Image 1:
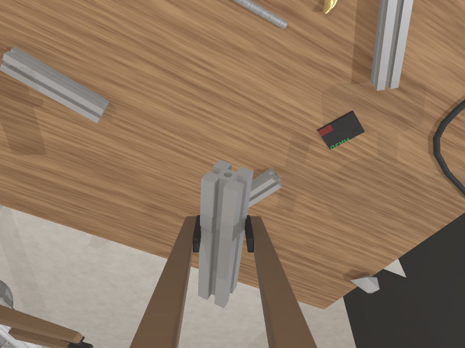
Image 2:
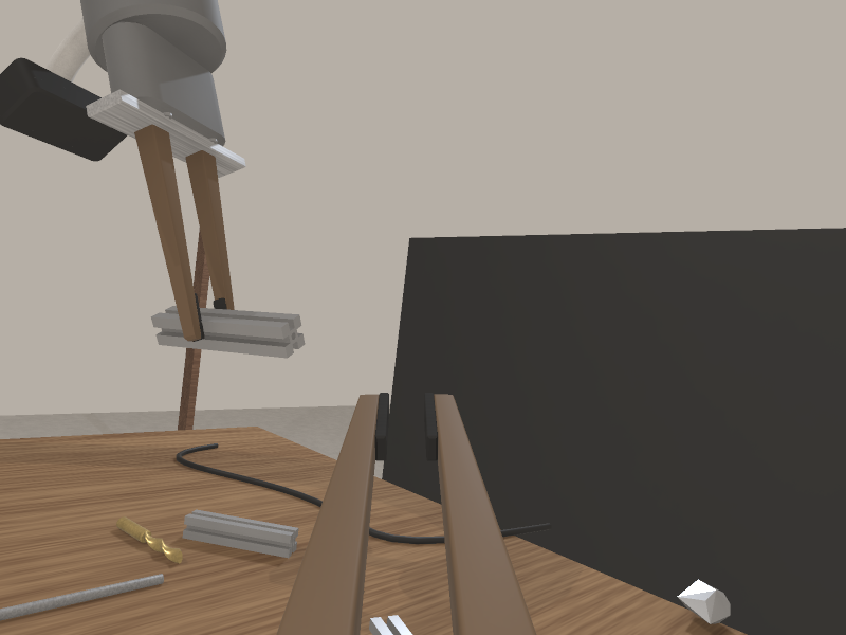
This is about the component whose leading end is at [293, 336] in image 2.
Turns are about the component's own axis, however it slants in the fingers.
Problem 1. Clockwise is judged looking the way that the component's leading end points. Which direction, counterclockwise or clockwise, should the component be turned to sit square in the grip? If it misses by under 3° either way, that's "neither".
counterclockwise
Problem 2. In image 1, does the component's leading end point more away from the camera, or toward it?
away
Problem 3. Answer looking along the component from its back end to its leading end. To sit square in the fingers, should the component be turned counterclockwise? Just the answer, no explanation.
yes
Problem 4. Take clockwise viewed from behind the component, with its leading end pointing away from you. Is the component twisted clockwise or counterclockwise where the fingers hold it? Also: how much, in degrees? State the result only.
clockwise, 27°
